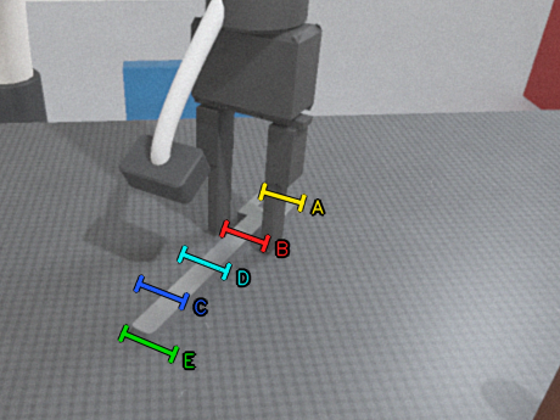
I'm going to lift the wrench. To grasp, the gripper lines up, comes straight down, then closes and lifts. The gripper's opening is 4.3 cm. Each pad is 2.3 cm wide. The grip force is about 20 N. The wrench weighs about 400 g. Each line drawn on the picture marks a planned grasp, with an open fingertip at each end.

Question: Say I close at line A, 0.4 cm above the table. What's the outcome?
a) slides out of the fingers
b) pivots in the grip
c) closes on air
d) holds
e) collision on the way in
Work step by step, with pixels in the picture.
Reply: Open fingertips: (262, 191) and (302, 203)
Way in: clear.
Between the pads: nothing. They close 0.3 cm to the side of it.
Answer: c
